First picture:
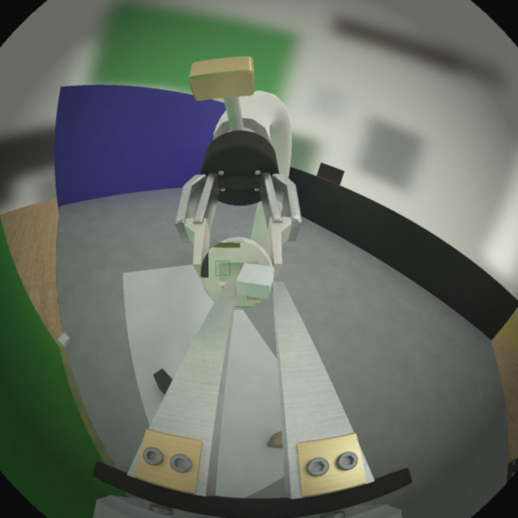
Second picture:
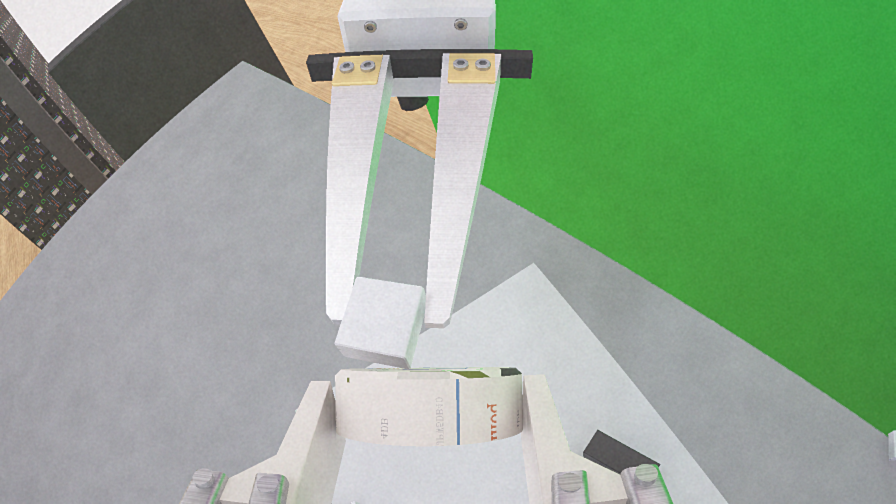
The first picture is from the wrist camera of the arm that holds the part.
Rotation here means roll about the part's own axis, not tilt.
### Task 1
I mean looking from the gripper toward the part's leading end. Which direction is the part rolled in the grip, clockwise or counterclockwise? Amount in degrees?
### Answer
Clockwise, 3 degrees
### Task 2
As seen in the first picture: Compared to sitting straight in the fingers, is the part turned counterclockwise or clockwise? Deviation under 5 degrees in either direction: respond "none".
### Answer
none
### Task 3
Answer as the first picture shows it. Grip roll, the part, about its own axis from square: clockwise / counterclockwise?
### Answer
Clockwise
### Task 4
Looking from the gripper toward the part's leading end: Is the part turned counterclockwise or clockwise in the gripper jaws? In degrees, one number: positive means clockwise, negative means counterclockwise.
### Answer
3
